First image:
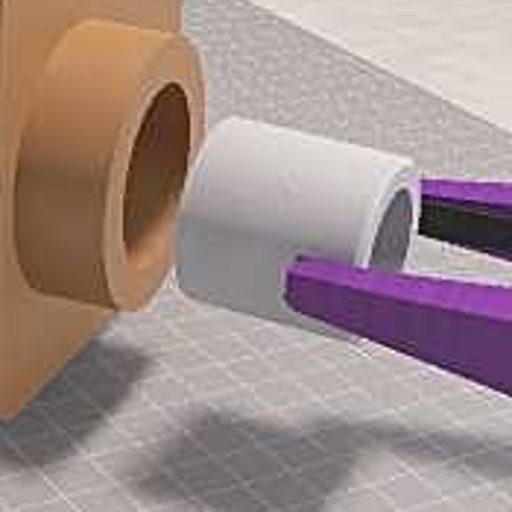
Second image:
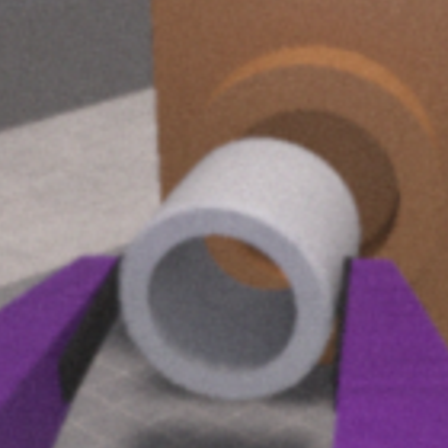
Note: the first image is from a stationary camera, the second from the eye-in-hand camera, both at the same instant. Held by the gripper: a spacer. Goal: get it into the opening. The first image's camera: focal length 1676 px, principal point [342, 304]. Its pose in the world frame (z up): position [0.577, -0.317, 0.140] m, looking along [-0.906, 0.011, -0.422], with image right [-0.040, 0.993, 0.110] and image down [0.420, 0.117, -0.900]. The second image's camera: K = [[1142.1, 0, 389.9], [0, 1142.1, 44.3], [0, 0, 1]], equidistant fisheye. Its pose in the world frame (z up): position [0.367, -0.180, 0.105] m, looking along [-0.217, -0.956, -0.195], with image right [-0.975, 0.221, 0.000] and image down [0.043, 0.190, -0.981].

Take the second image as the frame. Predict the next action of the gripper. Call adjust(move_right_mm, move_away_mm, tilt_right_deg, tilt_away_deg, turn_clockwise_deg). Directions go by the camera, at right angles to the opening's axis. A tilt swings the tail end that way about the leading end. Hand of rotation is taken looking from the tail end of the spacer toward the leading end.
adjust(4.8, -2.5, 6, -2, 0)
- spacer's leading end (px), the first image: [215, 209]
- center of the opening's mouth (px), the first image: [158, 175]
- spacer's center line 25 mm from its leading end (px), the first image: [375, 250]
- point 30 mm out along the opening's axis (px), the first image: [350, 215]
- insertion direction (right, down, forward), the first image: [-0.96, -0.21, 0.19]
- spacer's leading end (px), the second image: [265, 229]
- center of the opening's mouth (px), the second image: [307, 197]
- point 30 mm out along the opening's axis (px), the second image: [291, 273]
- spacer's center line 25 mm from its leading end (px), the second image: [224, 299]
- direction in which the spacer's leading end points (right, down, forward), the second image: [0.10, -0.20, 0.98]
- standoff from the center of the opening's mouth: 11.1 mm
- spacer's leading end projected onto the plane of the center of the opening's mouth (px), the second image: [273, 204]
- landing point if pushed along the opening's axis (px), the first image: [144, 194]
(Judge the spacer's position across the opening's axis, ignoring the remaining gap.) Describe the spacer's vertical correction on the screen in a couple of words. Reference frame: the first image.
Move it up
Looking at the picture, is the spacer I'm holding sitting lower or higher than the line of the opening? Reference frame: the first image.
lower
